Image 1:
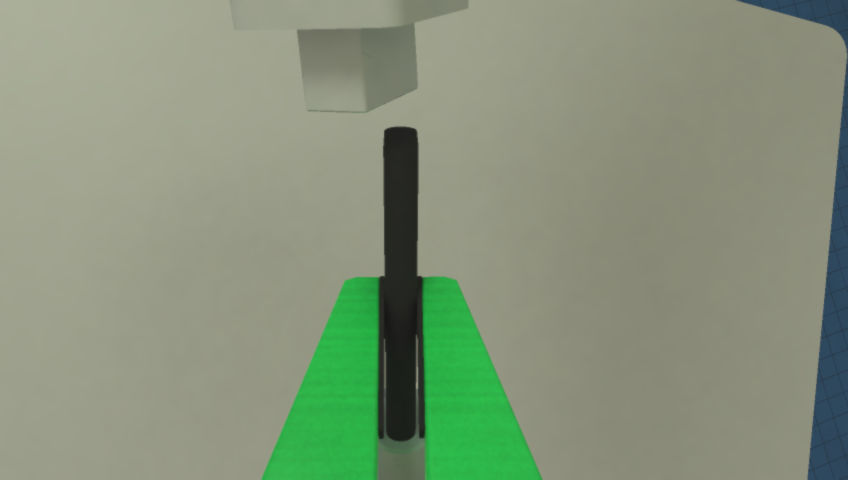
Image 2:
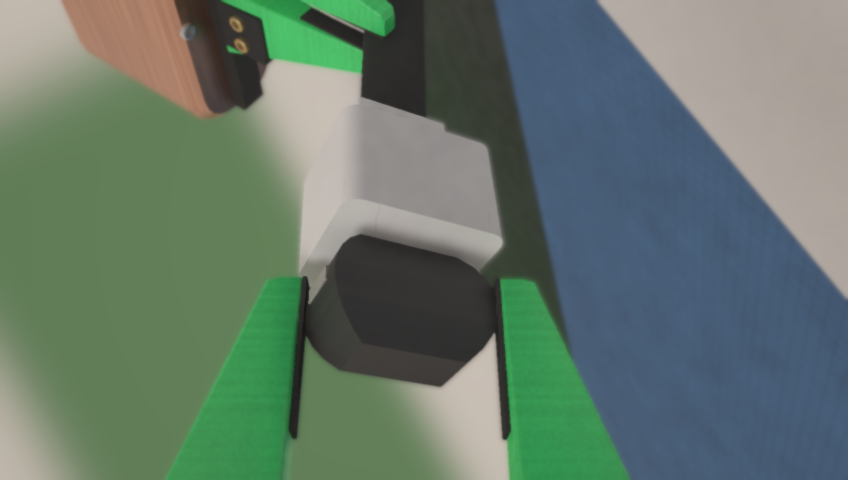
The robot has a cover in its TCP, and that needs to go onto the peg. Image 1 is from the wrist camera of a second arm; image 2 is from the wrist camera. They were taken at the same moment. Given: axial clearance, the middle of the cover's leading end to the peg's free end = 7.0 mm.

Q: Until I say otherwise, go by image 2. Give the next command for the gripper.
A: Tilt the cover's rear end 3 degrees left and 4 degrees away from the camera, pivoting on its leading end. Turn it 24 degrees counterclockwise, as seen from its rear end. Shift the cover 6.0 mm away from the camera. Then push it straight on.

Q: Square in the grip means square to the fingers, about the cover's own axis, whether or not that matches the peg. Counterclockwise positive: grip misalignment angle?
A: -24°

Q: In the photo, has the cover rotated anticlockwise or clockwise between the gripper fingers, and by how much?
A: It has rotated 24° clockwise between the fingers.

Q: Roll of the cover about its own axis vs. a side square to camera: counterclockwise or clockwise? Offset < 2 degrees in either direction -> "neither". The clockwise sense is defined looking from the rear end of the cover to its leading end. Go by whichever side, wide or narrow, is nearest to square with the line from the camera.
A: Clockwise
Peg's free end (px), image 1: (400, 138)
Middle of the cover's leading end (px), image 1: (365, 99)
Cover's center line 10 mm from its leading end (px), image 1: (360, 38)
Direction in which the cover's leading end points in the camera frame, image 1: [0.06, 0.93, 0.36]
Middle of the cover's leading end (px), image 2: (392, 126)
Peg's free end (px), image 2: (392, 122)
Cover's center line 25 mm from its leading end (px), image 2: (396, 211)
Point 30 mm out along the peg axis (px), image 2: (390, 225)
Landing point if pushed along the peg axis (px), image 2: (392, 104)
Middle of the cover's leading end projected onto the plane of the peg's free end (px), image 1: (366, 138)

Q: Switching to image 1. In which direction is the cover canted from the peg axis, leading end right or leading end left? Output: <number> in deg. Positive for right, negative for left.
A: 4

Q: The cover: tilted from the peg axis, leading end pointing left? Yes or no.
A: No
